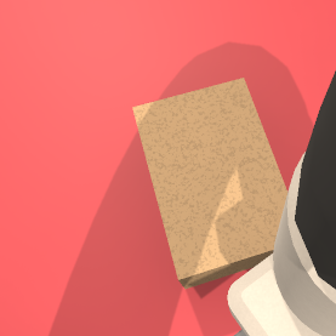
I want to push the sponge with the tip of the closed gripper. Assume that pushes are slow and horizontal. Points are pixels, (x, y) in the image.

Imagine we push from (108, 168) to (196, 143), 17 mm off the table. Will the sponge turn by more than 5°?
Yes
